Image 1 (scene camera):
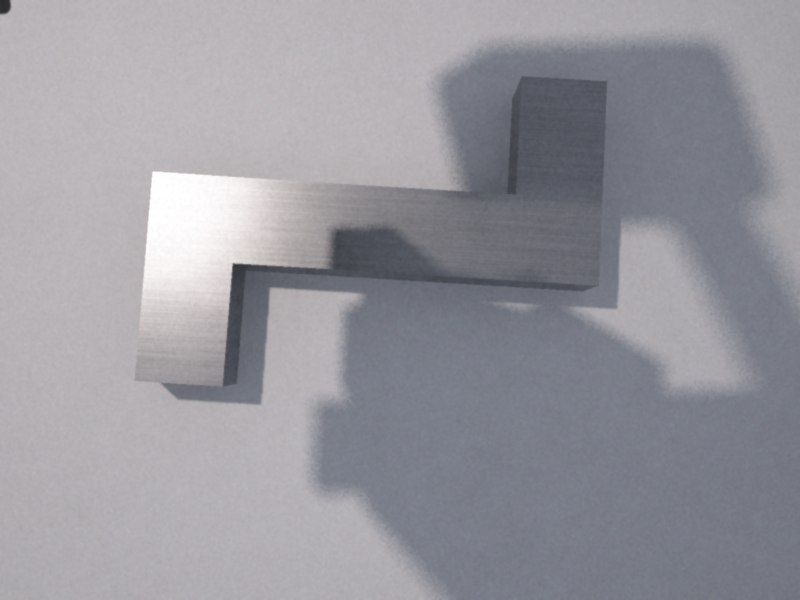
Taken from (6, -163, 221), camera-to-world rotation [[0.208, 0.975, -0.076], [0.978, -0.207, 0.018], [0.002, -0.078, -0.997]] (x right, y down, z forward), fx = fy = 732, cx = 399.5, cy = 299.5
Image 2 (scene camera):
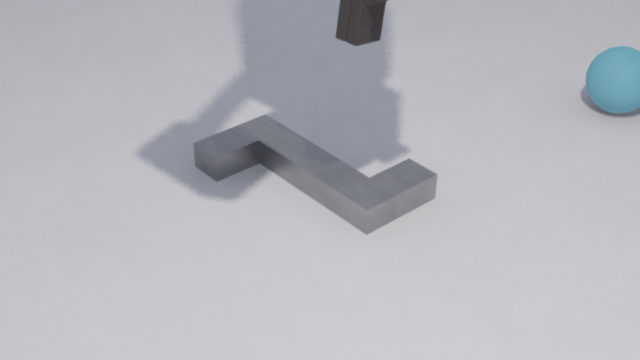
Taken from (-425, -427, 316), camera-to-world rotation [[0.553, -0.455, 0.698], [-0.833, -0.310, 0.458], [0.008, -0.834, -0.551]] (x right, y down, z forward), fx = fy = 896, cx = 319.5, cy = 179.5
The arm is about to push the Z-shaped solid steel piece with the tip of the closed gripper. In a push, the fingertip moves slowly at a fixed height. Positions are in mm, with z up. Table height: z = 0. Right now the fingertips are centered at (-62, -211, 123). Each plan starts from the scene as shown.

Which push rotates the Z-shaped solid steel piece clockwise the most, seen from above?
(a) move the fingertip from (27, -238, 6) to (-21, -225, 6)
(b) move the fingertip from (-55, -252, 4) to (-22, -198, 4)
(a)

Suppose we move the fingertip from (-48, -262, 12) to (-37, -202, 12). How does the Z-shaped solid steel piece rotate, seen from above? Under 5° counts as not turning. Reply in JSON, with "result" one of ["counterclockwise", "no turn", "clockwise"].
{"result": "no turn"}

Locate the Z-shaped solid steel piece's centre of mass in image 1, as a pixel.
(375, 233)

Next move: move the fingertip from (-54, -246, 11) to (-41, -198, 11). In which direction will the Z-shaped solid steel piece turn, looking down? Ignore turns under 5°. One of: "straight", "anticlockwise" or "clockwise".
straight

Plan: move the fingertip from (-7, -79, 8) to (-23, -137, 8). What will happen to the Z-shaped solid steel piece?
It slides along with almost no turn.

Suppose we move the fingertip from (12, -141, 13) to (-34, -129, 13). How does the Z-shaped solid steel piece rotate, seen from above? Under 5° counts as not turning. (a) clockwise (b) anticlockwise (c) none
b

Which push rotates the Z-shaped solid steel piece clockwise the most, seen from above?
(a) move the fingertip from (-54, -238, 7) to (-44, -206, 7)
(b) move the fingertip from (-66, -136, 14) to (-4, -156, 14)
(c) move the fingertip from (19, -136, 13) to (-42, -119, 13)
(b)

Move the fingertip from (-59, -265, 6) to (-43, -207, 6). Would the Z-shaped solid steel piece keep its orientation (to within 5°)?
Yes.
